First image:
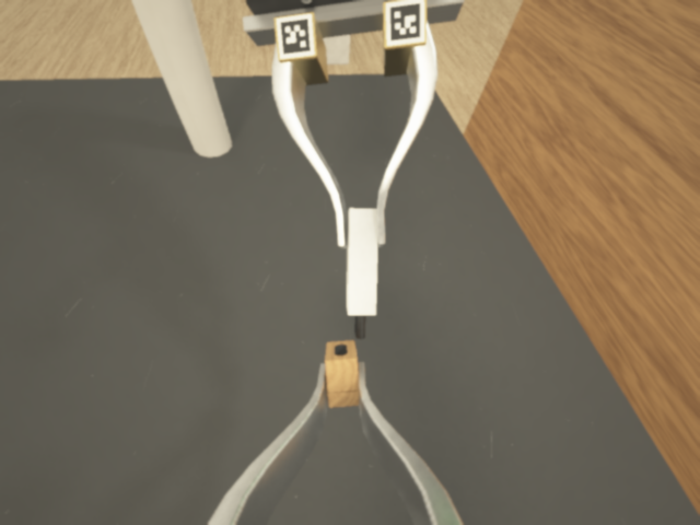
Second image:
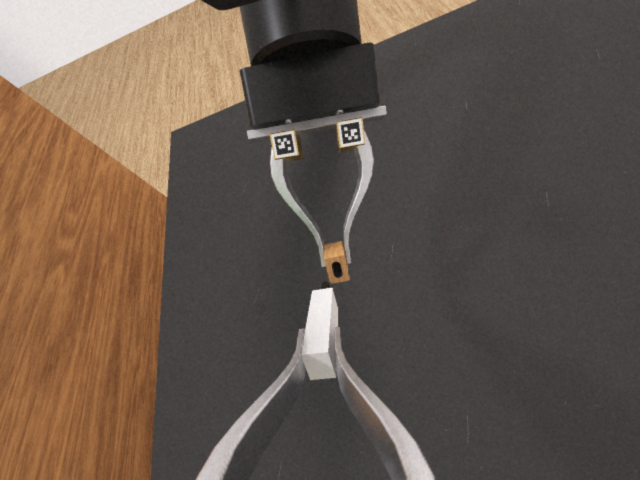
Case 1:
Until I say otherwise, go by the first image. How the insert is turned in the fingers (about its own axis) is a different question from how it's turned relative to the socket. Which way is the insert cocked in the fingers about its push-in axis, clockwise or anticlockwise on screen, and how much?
anticlockwise, 9°

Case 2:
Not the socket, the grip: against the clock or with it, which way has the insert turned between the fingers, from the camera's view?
against

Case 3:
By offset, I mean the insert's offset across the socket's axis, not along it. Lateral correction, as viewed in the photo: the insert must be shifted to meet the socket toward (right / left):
Left

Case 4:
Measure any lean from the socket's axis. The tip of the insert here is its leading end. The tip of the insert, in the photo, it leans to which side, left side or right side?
left

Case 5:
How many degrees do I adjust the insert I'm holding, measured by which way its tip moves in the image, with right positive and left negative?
5°

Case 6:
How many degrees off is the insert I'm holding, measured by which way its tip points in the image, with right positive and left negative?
-5°

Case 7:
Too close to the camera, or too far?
Too far.

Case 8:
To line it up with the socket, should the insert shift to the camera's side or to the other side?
the camera's side

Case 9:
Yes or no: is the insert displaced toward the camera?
No
